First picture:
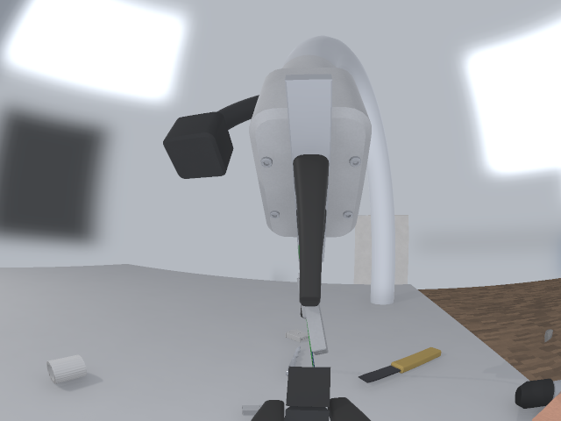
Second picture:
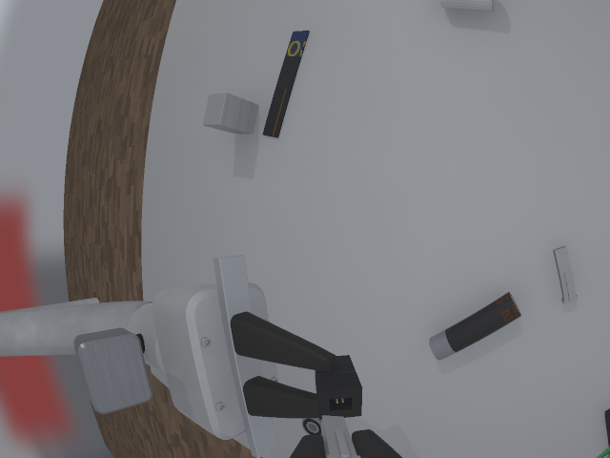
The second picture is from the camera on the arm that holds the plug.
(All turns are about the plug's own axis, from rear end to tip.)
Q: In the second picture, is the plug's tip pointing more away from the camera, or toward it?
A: Away

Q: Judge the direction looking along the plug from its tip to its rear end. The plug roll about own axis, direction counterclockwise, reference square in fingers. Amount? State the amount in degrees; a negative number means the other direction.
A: 10
